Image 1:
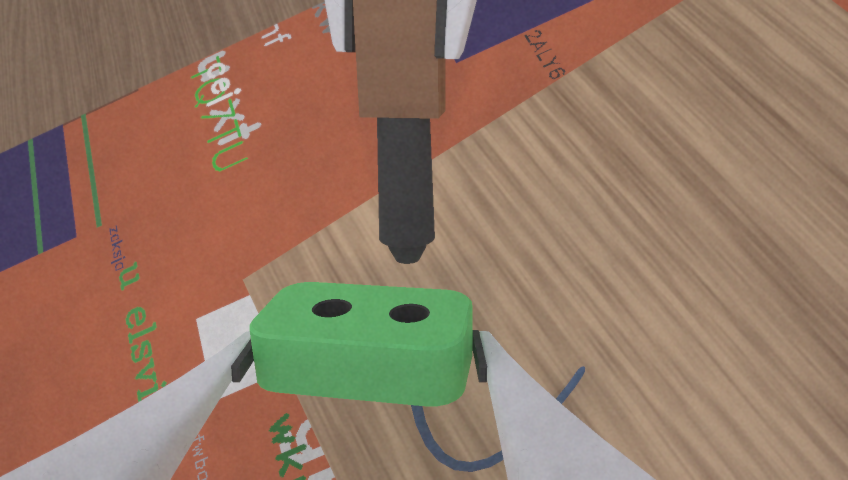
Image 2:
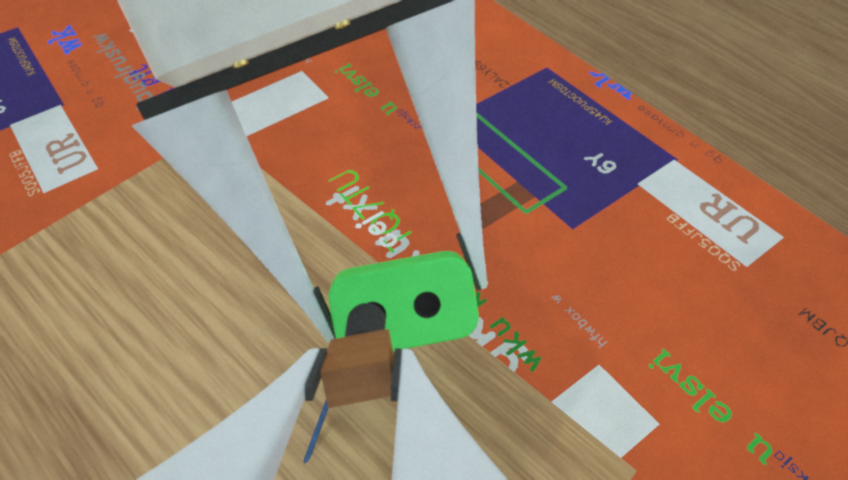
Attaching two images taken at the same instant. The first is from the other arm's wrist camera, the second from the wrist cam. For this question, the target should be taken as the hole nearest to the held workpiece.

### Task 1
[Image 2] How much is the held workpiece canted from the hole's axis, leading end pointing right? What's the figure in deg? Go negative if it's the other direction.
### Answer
1
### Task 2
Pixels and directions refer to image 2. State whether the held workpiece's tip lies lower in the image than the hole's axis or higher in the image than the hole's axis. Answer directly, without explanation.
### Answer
higher
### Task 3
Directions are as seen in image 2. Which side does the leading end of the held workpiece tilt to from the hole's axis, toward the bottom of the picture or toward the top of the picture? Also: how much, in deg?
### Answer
0°
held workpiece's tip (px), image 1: (407, 259)
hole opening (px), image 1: (409, 312)
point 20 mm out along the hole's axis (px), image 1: (406, 239)
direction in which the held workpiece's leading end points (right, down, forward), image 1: [0.02, 0.93, 0.36]
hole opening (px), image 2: (372, 315)
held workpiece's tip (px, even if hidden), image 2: (366, 317)
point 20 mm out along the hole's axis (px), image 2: (371, 330)
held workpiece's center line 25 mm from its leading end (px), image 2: (364, 339)
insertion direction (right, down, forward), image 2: [-0.06, -0.15, 0.99]
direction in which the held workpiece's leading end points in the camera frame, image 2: [-0.05, -0.15, 0.99]
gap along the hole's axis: 17 mm
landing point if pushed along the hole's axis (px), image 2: (368, 305)
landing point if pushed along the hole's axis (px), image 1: (410, 320)
